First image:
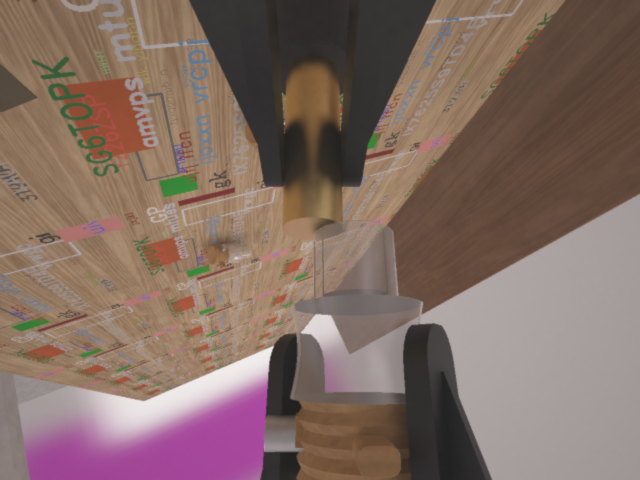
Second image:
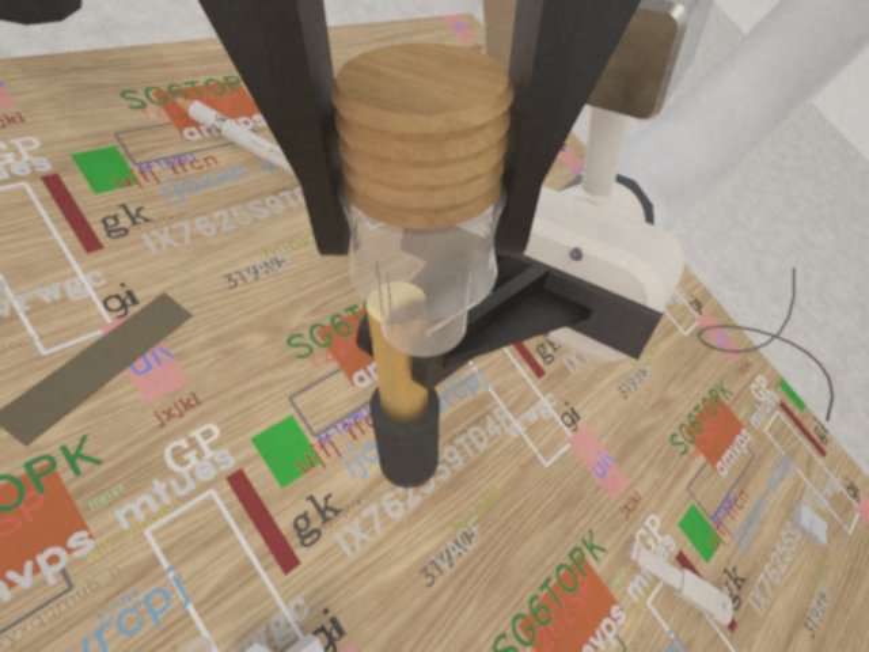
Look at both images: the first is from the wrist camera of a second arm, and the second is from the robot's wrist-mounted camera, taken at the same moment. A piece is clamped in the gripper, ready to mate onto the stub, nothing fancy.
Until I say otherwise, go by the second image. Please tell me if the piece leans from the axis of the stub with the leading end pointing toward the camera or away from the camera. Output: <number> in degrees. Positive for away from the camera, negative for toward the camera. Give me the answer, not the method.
0
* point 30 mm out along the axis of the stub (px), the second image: (387,181)
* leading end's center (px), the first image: (352,235)
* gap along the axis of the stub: 0.5 mm
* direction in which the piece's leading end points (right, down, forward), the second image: [0.00, 0.63, 0.78]
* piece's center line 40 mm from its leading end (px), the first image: (361,431)
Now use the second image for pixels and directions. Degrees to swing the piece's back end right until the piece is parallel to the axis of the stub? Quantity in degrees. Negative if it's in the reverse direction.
0
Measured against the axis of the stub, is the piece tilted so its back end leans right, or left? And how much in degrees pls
0°
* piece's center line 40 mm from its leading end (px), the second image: (422,142)
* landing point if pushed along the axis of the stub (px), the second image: (423,325)
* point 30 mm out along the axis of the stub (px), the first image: (312,373)
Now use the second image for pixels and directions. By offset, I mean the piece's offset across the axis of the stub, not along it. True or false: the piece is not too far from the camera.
True
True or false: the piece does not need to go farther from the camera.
False
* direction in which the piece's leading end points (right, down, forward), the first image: [-0.01, -0.95, 0.30]
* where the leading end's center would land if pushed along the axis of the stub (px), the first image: (352,233)
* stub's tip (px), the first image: (312,229)
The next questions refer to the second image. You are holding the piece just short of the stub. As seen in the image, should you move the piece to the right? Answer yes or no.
No
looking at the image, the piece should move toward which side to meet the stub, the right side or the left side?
the left side
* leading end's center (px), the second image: (423,324)
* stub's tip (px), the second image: (396,302)
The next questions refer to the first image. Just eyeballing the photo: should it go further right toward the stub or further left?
It should go further left.
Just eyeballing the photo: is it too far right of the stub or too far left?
It's too far right.
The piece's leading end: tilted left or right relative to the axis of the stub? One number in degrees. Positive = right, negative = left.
0
